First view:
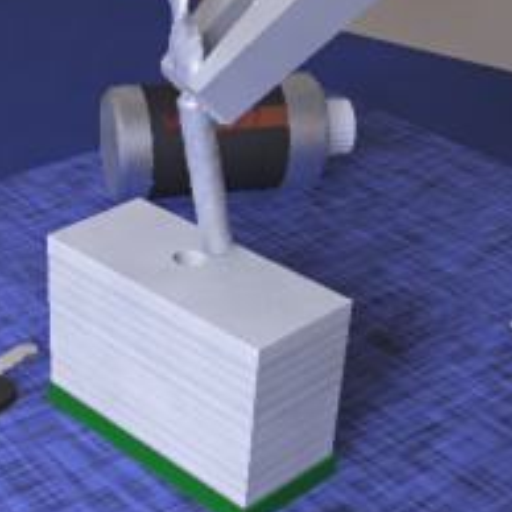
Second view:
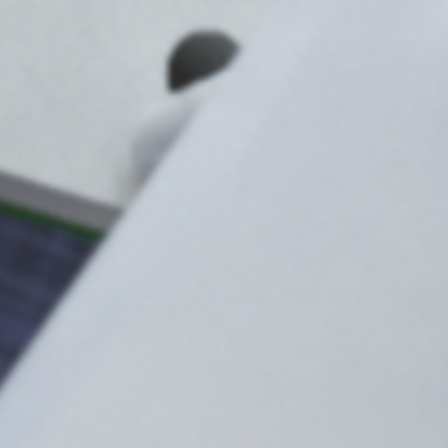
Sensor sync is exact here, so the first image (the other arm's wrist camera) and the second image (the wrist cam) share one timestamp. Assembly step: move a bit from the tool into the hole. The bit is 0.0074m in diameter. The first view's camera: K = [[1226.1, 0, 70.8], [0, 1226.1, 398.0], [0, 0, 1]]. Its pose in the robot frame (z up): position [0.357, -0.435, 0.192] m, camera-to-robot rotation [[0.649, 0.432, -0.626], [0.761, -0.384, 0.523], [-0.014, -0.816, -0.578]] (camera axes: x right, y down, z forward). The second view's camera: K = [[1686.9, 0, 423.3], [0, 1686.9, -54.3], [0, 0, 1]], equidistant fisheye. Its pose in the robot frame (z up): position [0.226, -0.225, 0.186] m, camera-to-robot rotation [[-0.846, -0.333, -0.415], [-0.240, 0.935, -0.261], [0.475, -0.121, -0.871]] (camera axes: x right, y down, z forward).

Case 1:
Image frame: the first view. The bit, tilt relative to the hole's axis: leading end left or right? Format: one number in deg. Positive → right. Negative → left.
10.6
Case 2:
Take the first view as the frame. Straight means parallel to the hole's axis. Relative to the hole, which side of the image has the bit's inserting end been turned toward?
Right
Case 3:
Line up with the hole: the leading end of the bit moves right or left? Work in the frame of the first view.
left
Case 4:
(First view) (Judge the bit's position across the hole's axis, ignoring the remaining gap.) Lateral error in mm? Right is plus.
7 mm
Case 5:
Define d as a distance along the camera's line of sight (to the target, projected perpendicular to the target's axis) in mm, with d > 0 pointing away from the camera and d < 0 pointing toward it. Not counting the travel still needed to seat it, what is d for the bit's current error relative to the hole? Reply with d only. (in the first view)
4
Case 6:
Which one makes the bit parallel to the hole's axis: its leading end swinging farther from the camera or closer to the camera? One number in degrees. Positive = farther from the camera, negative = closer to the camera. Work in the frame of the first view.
-5.6
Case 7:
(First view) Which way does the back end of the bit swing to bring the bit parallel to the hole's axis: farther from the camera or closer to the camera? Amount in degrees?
farther, 5.6°
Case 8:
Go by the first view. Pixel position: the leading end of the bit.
[218, 248]
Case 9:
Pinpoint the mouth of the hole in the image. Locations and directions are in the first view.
[189, 258]
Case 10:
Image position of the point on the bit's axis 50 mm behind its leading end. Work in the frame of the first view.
[187, 55]
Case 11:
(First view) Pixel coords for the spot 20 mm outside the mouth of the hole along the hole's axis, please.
[193, 180]
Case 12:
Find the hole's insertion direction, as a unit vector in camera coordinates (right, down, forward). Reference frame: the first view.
[0.01, 0.82, 0.58]
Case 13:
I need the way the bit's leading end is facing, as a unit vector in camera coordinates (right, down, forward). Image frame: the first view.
[0.21, 0.75, 0.62]
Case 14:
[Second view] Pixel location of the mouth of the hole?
[208, 74]
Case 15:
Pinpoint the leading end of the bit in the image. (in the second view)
[165, 147]
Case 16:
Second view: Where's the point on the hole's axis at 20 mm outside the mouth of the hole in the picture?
[303, 61]
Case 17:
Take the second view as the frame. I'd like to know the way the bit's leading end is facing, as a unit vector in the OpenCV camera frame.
[-0.57, 0.28, 0.77]
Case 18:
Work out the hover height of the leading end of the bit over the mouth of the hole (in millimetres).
1 mm
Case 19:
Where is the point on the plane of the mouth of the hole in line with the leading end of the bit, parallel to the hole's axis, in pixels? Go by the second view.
[162, 147]
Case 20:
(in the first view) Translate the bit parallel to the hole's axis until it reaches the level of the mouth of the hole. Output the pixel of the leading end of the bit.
[217, 251]
